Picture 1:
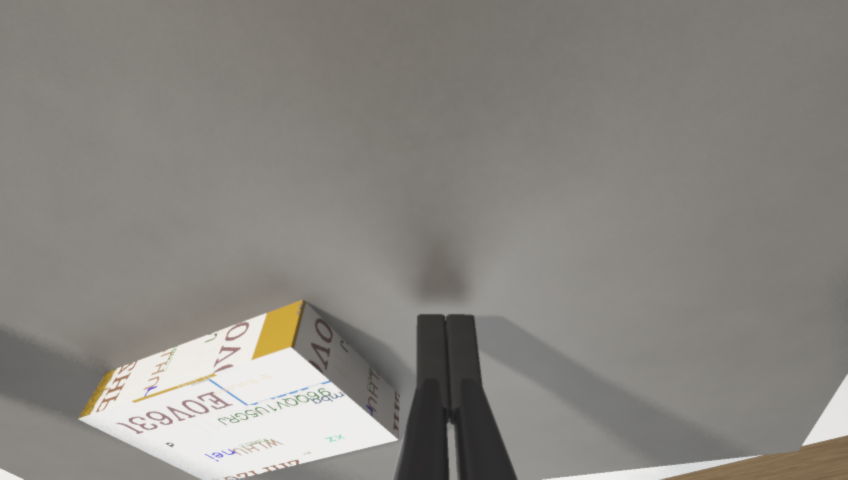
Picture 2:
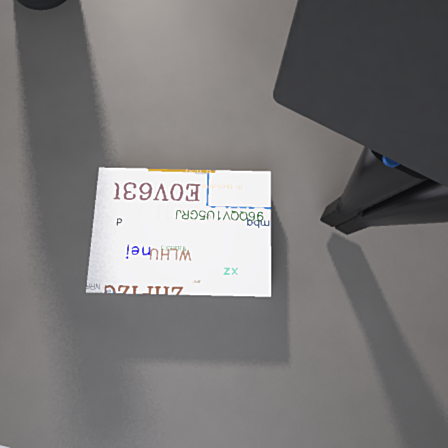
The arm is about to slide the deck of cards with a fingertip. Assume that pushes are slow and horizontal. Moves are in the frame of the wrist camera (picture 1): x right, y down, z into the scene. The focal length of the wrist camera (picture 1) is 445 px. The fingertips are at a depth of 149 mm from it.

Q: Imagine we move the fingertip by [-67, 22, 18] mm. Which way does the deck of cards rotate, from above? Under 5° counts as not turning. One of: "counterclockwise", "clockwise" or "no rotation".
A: counterclockwise
